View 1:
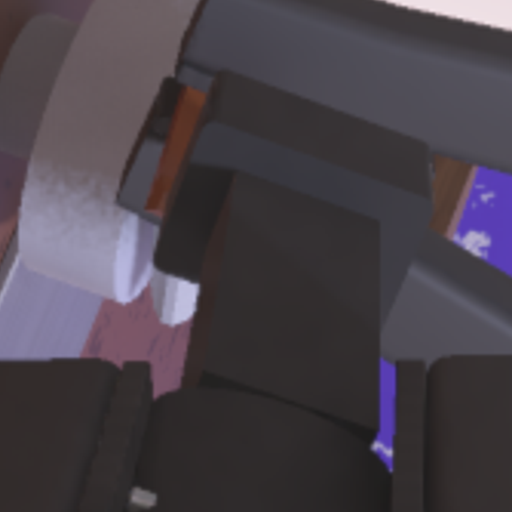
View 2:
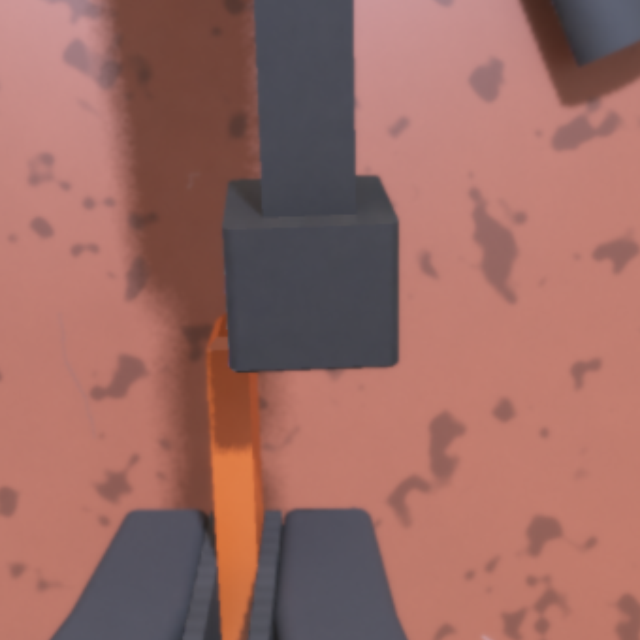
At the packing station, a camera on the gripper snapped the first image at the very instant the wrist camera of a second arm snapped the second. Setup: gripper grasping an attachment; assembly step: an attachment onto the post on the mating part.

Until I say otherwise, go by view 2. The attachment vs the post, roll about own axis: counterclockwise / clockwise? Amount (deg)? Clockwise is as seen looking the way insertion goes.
4° counterclockwise
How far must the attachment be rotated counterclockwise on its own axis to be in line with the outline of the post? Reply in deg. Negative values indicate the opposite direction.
-4
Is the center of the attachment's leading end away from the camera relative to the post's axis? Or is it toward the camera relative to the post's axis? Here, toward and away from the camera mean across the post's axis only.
Toward
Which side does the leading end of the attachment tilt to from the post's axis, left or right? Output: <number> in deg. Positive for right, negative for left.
0
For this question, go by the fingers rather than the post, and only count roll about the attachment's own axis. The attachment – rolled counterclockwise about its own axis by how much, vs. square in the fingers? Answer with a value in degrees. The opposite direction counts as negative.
-23
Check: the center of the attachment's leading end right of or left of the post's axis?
Right
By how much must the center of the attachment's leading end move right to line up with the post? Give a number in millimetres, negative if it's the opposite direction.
-7
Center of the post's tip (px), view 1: (200,217)
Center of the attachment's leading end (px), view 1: (298,175)
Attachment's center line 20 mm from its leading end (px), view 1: (287,282)
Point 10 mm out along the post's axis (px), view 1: (188,268)
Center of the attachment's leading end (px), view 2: (310,332)
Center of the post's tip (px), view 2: (230,324)
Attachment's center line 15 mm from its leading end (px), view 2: (305,162)
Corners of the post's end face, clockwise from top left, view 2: (224,313), (244,313), (237,336), (216,337)
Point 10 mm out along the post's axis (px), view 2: (225,218)
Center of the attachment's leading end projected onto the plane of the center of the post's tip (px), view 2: (310,342)
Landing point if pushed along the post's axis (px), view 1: (298,171)
